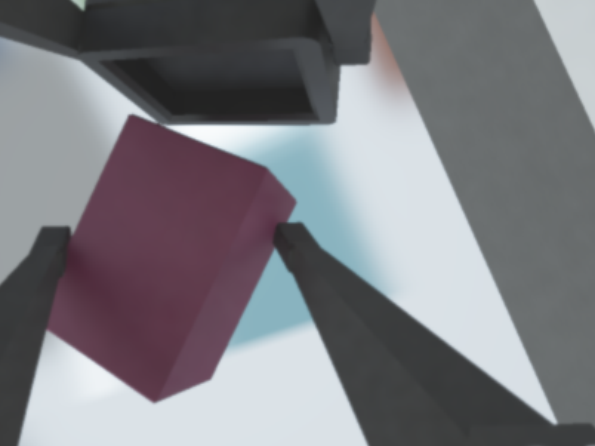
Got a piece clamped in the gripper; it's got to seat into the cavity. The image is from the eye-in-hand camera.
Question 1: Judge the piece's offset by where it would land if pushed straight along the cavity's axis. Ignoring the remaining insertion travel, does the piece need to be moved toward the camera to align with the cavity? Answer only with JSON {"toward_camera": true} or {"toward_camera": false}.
{"toward_camera": true}

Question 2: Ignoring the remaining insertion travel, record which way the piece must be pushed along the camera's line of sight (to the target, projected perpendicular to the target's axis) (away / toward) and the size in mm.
Toward, 9.5 mm

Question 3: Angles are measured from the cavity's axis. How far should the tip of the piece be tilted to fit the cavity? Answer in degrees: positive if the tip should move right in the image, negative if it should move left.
-19.3°

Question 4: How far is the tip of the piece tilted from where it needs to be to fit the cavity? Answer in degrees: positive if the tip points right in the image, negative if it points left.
+19.3°

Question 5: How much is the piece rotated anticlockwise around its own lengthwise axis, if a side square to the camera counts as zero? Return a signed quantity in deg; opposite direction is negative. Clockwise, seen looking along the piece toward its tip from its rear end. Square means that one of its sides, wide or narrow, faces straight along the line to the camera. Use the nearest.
22.6

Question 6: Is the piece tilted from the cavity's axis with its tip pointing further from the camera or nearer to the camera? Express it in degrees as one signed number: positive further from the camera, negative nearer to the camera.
-6.3

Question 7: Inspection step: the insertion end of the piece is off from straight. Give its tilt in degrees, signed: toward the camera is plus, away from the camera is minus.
6.3°

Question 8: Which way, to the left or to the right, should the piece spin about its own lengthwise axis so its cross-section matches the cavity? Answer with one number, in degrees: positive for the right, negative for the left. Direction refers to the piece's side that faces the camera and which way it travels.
1.7

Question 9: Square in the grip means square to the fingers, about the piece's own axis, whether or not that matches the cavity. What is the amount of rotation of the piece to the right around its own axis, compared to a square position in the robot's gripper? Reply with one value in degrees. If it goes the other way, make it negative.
-28.5

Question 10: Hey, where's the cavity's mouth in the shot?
(218, 93)

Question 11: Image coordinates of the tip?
(219, 158)

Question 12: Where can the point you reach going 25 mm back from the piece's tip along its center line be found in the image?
(188, 225)

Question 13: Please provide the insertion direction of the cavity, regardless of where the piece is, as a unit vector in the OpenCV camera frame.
[0.11, -0.99, 0.09]

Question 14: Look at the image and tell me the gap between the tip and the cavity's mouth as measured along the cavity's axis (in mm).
19.2

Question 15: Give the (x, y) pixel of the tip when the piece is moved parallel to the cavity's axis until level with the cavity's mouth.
(225, 103)

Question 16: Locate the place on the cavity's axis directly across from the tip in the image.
(212, 151)

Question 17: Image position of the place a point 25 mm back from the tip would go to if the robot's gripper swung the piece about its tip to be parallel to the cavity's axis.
(211, 232)

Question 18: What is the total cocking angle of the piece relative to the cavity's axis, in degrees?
20.3
